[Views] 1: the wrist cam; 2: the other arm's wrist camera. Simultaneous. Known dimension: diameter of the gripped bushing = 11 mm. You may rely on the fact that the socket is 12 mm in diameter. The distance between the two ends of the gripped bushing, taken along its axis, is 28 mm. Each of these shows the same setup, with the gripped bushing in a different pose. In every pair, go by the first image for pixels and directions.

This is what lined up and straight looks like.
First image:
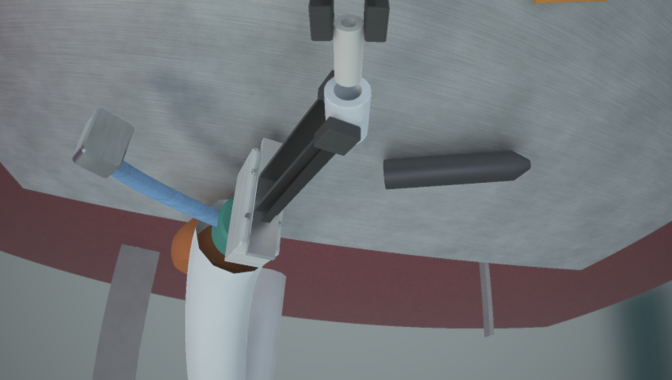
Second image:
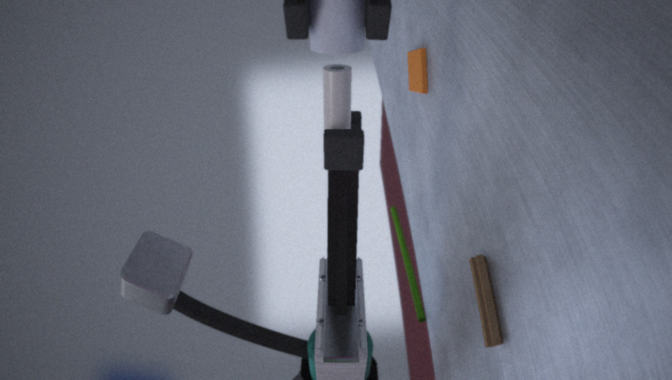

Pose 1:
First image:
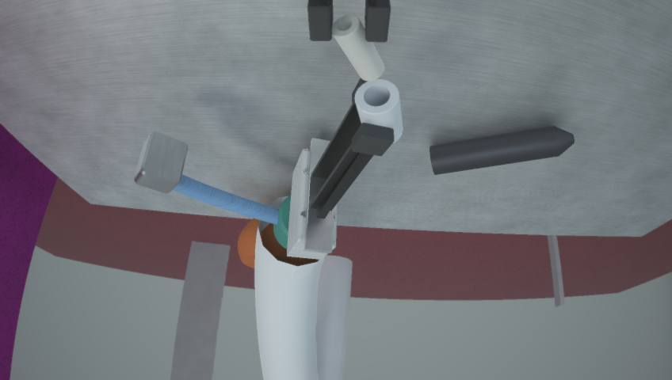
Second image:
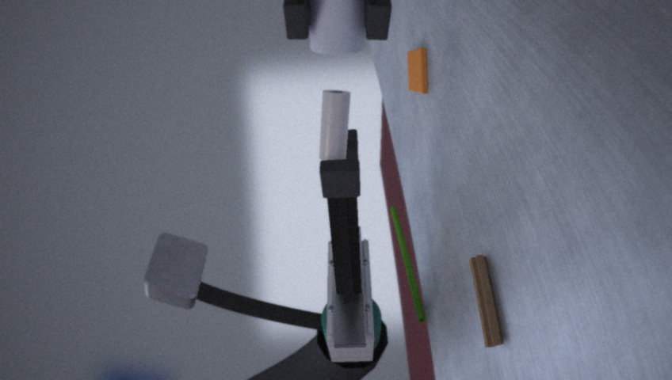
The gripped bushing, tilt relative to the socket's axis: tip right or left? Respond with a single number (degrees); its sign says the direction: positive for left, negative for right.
-12
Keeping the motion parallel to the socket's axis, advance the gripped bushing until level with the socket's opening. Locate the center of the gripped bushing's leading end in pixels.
(377, 96)
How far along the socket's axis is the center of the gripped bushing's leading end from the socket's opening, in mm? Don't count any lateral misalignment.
17.7 mm

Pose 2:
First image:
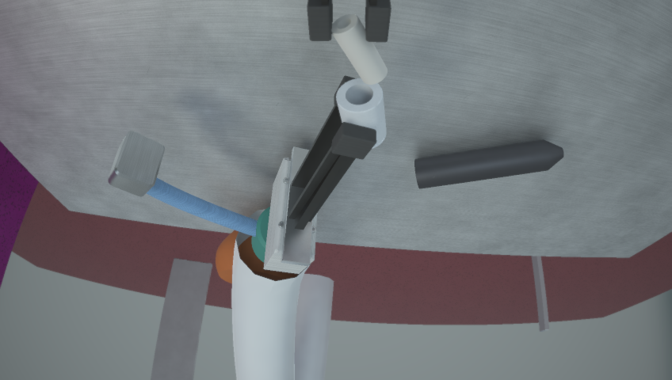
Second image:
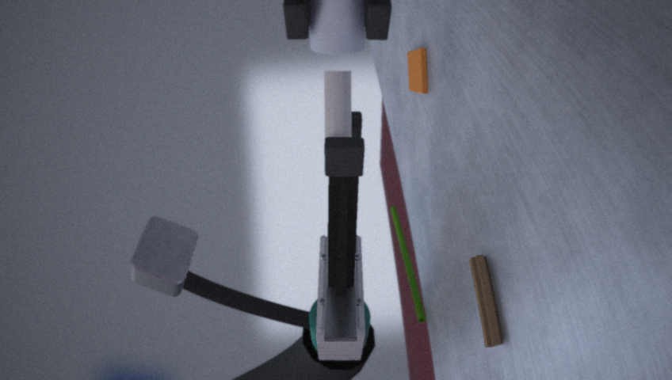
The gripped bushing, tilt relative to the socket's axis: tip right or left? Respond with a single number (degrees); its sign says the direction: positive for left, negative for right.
-17
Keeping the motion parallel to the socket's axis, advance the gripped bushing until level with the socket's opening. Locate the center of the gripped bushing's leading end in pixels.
(376, 92)
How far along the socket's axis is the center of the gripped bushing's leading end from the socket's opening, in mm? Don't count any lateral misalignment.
11.3 mm

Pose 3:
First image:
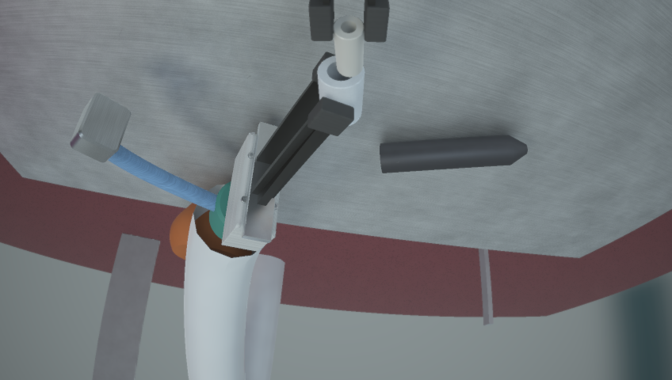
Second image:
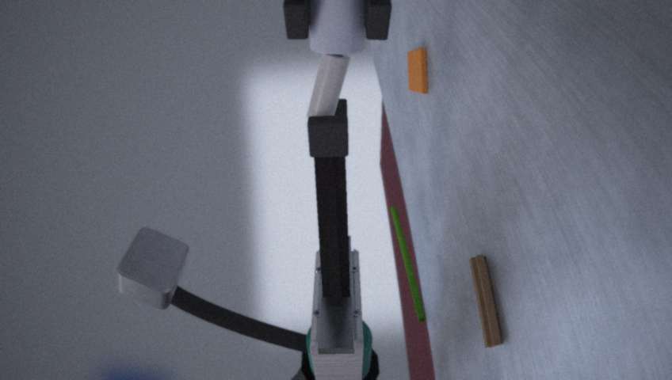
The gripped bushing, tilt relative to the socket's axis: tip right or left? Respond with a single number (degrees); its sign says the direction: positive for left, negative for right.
-2
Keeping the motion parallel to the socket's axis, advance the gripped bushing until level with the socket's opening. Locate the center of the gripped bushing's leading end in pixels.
(349, 71)
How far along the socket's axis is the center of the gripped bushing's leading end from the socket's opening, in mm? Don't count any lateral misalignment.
3.5 mm
